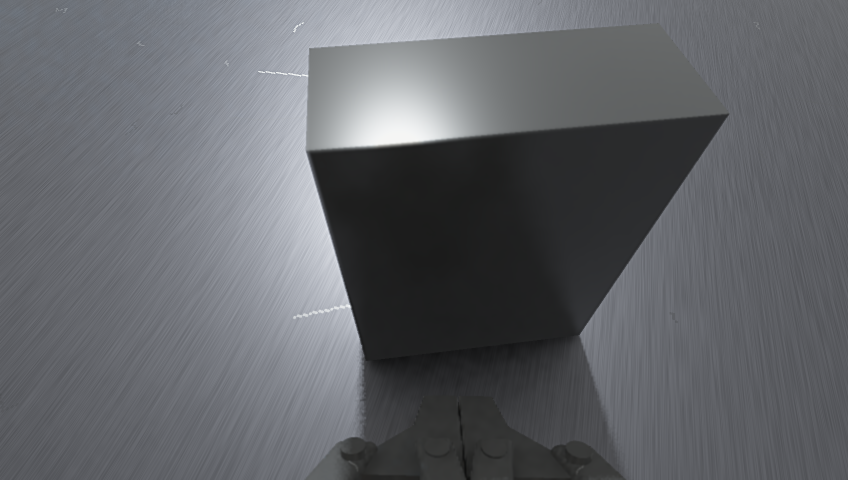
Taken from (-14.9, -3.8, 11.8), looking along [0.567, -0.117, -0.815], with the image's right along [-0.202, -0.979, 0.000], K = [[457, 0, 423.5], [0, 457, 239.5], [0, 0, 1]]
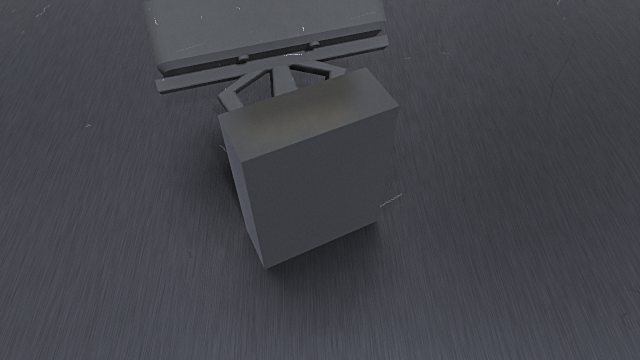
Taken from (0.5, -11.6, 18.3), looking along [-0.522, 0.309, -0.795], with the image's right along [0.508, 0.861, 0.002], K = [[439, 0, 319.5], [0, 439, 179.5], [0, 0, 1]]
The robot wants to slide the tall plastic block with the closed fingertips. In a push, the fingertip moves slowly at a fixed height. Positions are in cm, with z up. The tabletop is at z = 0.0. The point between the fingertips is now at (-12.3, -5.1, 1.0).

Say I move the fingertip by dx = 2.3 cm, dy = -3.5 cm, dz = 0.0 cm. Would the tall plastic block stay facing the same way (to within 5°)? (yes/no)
no
